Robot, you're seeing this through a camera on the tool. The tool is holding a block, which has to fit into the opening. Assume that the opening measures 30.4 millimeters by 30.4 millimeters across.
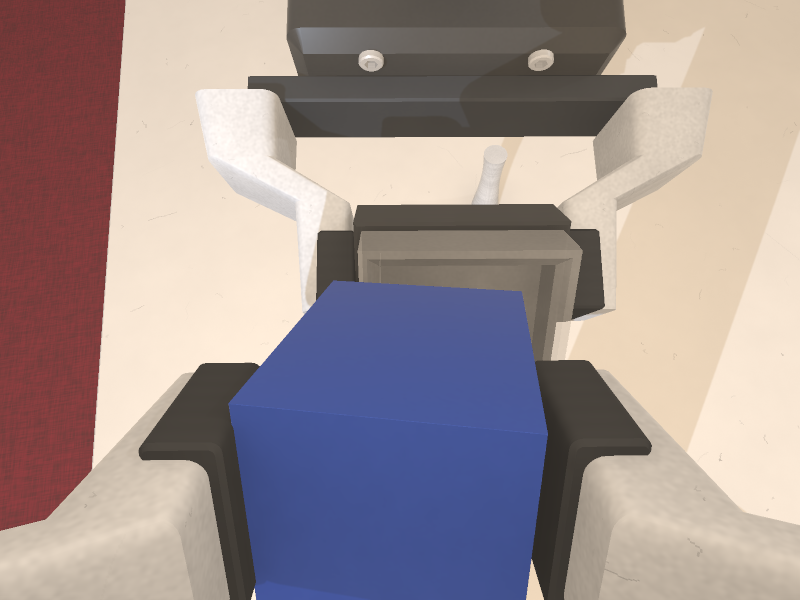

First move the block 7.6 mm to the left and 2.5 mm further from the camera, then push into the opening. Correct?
No. That move goes the wrong way. Tilt the block's tail end 9° to the right and 6° further from the camera, pivoting on its leading end. Shift the block 7.6 mm to the right and 2.5 mm further from the camera. Then slide it straight in.

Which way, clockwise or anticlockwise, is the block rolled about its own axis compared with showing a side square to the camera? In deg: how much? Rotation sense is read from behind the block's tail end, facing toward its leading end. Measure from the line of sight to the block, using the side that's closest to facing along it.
11° anticlockwise

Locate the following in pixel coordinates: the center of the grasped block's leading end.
(423, 368)

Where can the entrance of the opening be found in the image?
(464, 347)

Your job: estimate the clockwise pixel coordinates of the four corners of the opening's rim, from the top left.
(379, 270), (559, 269), (538, 414), (382, 415)

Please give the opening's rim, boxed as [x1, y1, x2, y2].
[379, 269, 559, 415]

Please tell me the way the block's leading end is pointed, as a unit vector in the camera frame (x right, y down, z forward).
[0.16, -0.36, 0.92]

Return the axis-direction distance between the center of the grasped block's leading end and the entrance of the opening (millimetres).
8.6

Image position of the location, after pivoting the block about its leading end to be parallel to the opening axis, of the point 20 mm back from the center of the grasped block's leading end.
(431, 454)

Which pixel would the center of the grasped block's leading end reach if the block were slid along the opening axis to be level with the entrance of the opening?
(420, 342)
